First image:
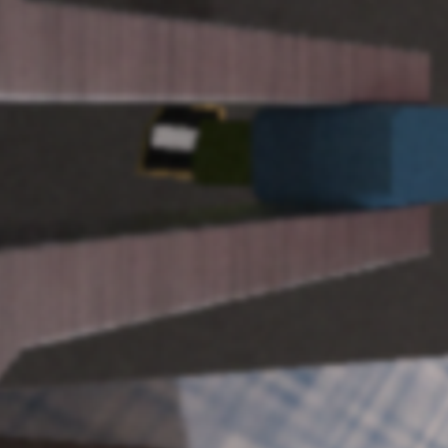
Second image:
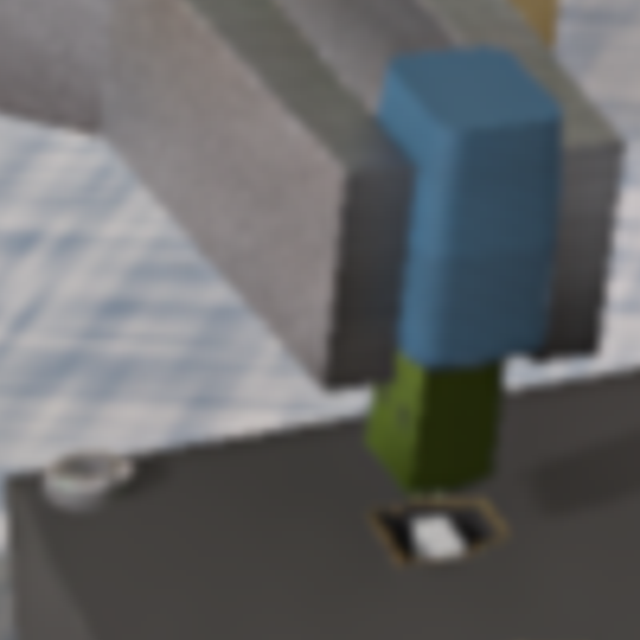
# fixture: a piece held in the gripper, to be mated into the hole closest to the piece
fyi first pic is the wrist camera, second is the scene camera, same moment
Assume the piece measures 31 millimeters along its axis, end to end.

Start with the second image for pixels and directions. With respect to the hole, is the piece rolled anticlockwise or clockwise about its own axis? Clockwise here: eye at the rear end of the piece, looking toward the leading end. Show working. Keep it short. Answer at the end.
Across its leading end, its midline runs from (386, 472) to (478, 459)
Matched to the hole, that would run from (384, 469) to (480, 462)
So it's rolled about 7° anticlockwise
So: Anticlockwise
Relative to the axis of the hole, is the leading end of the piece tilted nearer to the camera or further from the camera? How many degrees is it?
Further, 5°
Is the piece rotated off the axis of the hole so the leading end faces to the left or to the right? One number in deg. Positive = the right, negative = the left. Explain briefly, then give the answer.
Leading end at (432, 466)
30 mm back along its center line: (473, 98)
If it were straight, that would be at (412, 81)
The difference has a component of 60.4 px to the right
At about 14.2 px/mm, that's 60.4 / 14.2 = 4.3 mm
Its rear end leans asin(4.3 / 30) = 8° that way, so its leading end points to the left
So: -8
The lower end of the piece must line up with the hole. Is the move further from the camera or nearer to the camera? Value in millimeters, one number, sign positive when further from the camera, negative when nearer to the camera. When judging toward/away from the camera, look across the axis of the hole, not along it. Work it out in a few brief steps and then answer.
The second image: leading end at (432, 466), hole at (440, 528)
The first image: leading end at (223, 151), hole at (186, 139)
Let g be the gap along the axis, d the offset away from the second image's camera, and s the offset to the right in the second image
s ≈ -0.3 mm
In the second image it looks 4.5 mm out along the axis: 0.9 g + 0.44 d = 4.5
In the first image it looks 3.8 mm out along the axis: 0.49 g - 0.86 d + 0.15 s = 3.8
Solving: g = 5.6 mm, d = -1.3 mm
So: +1.3
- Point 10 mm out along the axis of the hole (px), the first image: (236, 149)
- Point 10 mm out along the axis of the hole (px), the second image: (433, 404)
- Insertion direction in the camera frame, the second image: [0.03, 0.95, 0.32]
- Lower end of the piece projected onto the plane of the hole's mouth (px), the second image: (436, 536)
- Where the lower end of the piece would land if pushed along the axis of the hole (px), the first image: (195, 145)
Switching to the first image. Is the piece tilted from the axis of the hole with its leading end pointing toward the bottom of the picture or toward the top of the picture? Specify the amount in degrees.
Down, 7°
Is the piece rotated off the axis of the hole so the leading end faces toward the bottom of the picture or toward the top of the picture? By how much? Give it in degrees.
Down, 7°
